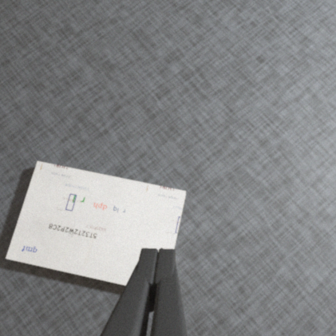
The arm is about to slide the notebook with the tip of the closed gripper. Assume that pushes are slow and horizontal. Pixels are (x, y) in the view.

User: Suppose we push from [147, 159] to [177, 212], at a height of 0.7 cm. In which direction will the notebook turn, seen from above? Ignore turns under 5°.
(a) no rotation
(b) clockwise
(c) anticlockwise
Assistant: b
